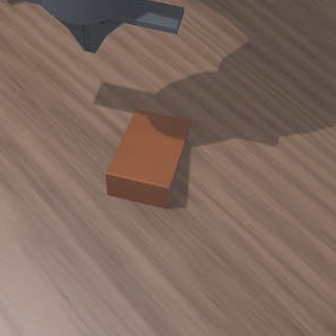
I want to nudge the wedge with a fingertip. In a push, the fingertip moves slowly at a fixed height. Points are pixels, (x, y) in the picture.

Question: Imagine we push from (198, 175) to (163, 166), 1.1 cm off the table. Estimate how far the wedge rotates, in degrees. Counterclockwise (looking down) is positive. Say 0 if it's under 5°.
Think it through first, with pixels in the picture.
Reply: In the picture, it goes mostly left.
The center of mass is at (147, 162).
The push's line passes through the center of mass.
Pushing left, through the center of mass, slides it with almost no turn.
Answer: 0
